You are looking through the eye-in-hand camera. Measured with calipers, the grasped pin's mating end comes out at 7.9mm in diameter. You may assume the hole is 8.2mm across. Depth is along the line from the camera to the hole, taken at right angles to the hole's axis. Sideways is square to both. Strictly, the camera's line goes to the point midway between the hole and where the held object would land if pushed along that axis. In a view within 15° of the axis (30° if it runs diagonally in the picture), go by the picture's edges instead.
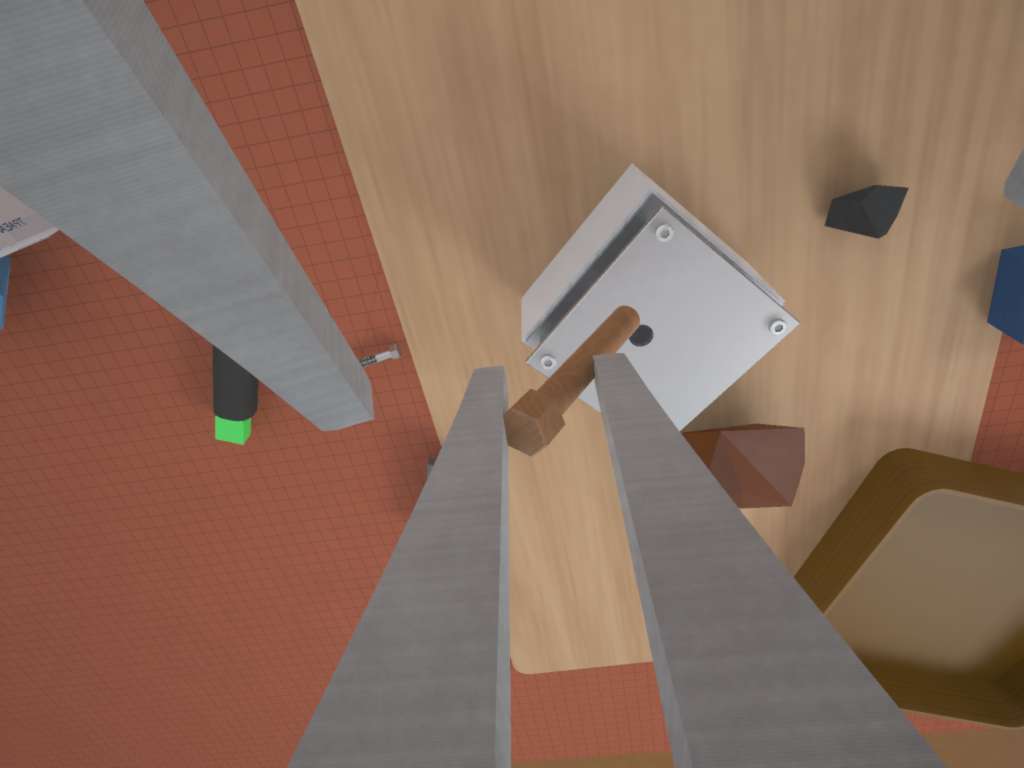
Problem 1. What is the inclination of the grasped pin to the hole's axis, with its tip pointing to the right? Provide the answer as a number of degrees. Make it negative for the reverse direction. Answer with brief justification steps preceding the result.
Tip at (626, 318)
50 mm back along its center line: (537, 415)
If it were straight, that would be at (663, 422)
The difference has a component of 116.3 px to the left
At about 4.8 px/mm, that's 116.3 / 4.8 = 24.2 mm
Its back end leans asin(24.2 / 50) = 29° that way, so its tip points to the right
Answer: 29
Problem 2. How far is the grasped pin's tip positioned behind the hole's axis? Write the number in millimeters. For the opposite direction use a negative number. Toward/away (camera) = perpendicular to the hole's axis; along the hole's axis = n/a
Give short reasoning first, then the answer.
Tip at (626, 318), hole at (641, 335)
Gap along the axis ≈ 28.6 mm
Pushed straight in, it lands at (612, 281)
Its miss has a component of 61.1 px toward the viewer
Scale that way ≈ 2.78 px/mm
Offset = 61.1 / 2.78 = 22.0 mm
Answer: -22.0
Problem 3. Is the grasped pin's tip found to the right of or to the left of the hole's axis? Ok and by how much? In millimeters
2.3 mm left
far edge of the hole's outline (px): (644, 345)
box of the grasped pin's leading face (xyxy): [613, 305, 640, 331]
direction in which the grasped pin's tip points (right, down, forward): [0.52, -0.49, 0.70]
